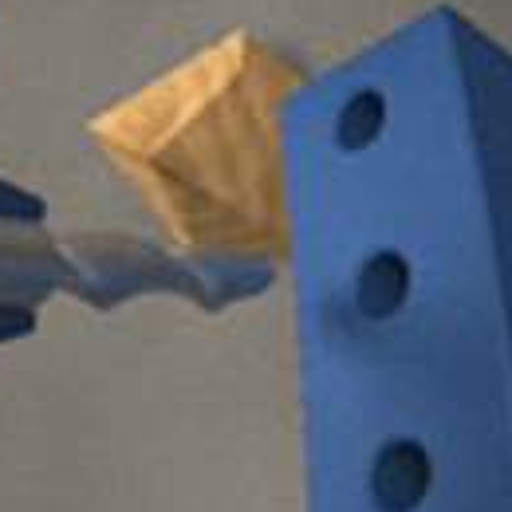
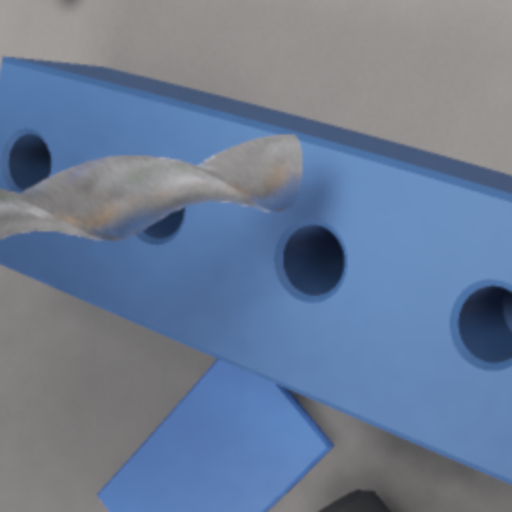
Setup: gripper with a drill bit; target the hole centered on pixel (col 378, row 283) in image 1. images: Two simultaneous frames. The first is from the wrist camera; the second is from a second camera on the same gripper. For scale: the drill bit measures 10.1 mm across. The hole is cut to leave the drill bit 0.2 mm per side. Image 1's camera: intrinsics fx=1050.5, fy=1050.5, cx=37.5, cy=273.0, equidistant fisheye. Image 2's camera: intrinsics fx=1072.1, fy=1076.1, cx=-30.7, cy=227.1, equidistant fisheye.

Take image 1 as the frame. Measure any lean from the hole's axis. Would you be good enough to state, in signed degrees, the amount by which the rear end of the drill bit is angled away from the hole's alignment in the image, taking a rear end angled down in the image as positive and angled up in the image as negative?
+7°
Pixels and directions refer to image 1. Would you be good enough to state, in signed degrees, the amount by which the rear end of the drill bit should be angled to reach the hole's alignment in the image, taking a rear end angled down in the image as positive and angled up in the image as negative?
-7°
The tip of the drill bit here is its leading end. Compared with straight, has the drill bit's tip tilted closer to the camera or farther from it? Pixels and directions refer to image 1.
Farther from the camera.
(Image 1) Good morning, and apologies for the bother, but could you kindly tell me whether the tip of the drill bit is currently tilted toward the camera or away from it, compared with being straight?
Away
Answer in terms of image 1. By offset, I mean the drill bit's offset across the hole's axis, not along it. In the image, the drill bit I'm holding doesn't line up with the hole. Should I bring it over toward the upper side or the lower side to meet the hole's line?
upper
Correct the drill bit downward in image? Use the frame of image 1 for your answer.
No
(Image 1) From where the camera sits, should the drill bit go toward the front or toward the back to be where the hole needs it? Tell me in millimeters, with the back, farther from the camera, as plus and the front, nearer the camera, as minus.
-11.8 mm
